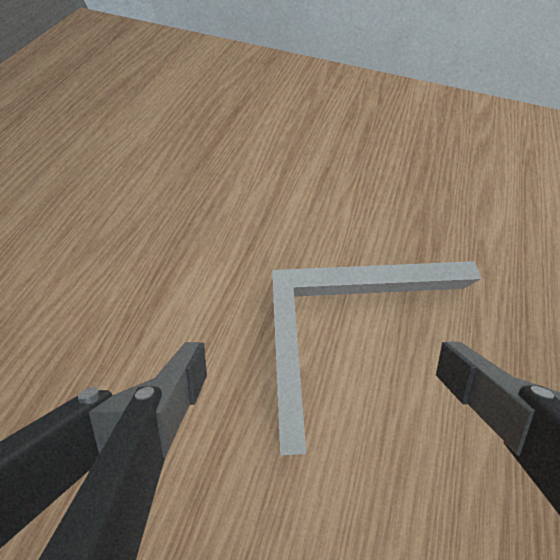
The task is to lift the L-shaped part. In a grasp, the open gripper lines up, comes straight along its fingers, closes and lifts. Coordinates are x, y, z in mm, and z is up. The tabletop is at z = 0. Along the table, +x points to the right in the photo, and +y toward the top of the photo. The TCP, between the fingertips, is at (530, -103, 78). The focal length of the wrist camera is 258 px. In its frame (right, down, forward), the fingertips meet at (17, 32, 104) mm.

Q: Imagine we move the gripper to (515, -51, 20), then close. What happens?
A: It's held firmly, and lifts cleanly.
